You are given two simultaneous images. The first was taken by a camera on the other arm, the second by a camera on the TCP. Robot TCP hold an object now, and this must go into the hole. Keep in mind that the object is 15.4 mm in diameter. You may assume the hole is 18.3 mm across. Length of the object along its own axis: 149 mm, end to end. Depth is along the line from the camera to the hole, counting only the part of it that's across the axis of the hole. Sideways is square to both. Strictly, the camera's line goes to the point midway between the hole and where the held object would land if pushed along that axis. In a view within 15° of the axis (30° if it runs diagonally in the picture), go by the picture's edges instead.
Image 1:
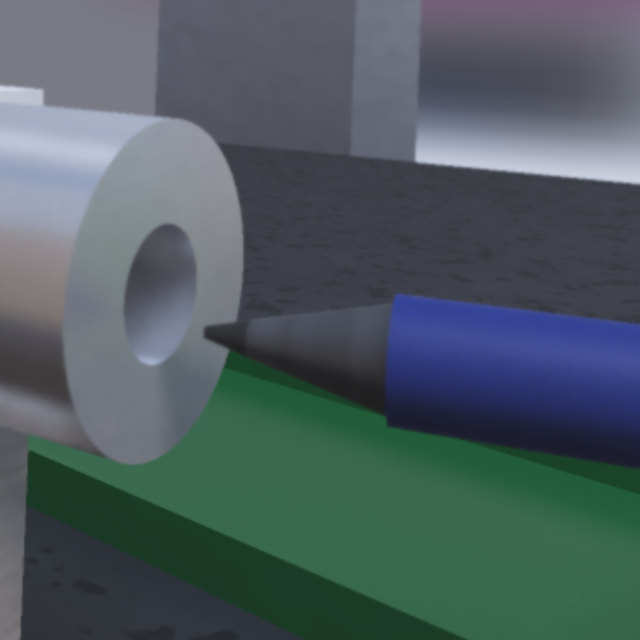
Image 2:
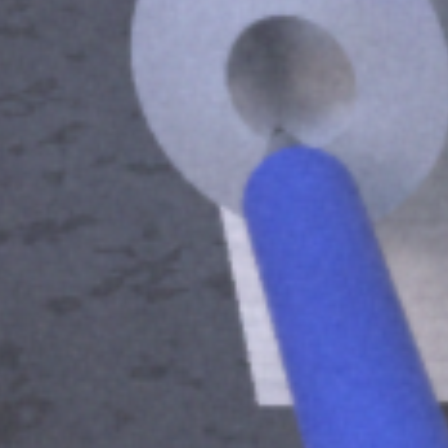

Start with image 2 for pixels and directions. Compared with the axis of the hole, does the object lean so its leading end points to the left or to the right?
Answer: Left
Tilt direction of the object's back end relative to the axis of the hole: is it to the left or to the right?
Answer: Right
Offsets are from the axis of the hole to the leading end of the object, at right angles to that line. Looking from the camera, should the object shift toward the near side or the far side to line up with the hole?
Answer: Near side
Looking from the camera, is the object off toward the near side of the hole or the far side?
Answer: Far side
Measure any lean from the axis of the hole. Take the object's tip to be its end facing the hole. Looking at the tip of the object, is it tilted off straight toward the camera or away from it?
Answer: Away
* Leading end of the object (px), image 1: (204, 332)
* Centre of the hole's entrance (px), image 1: (162, 293)
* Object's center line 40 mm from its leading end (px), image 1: (549, 382)
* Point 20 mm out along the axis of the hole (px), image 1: (304, 322)
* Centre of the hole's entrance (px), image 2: (291, 84)
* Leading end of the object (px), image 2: (278, 132)
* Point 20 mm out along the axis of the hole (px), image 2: (272, 147)
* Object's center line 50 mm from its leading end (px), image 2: (334, 309)
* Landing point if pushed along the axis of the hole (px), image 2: (285, 109)
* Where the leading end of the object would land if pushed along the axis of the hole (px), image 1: (155, 321)
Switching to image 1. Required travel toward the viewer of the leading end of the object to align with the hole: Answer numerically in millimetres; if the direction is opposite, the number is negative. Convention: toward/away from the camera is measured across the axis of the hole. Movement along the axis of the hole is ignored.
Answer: 0
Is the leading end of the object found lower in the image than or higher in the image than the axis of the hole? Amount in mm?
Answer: Lower, 4 mm
